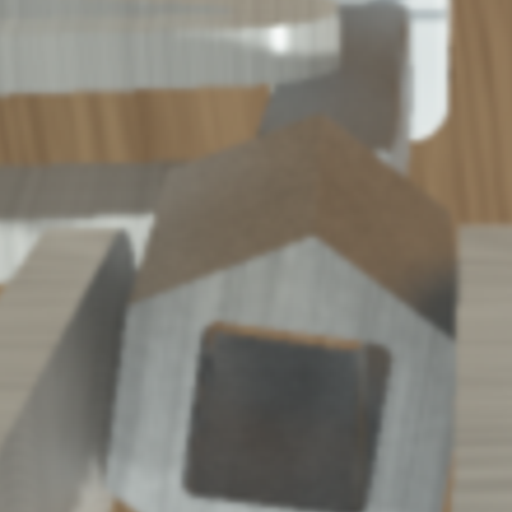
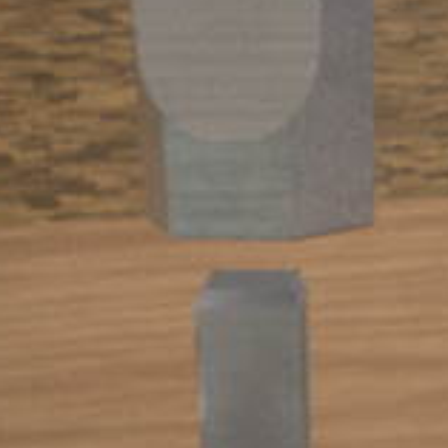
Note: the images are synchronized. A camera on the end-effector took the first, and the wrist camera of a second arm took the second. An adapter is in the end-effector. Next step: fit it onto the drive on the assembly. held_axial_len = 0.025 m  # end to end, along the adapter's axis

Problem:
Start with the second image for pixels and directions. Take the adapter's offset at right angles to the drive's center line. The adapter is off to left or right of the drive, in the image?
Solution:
Right

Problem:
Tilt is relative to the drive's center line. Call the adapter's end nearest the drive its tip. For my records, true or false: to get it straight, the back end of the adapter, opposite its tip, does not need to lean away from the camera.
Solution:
True

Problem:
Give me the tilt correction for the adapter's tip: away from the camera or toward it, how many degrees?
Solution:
Away from the camera, 3°

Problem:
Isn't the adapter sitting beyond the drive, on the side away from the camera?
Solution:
No

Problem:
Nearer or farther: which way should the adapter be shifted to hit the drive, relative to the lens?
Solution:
Farther

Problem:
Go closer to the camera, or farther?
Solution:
Farther.
